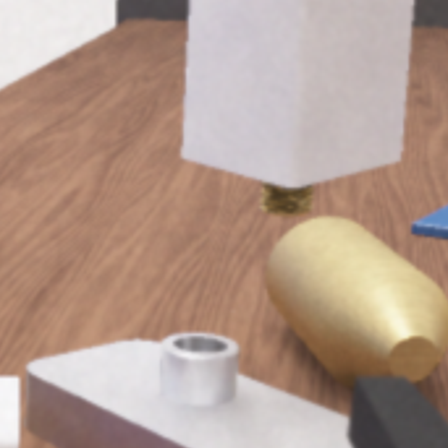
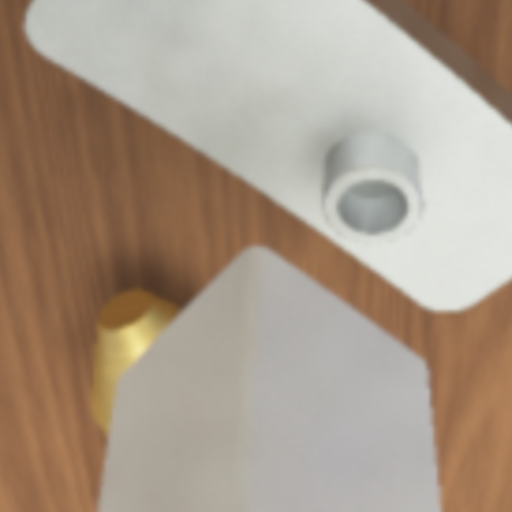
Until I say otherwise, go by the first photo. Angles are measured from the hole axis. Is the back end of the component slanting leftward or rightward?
It slants leftward.
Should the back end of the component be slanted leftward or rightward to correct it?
It should be slanted rightward.
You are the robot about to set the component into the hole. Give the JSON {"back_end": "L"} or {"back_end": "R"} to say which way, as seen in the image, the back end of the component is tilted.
{"back_end": "L"}
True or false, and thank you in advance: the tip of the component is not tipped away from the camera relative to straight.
False
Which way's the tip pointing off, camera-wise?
Away from the camera.
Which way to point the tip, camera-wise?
Toward the camera.
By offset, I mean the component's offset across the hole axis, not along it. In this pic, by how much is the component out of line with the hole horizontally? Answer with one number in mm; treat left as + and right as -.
-14 mm
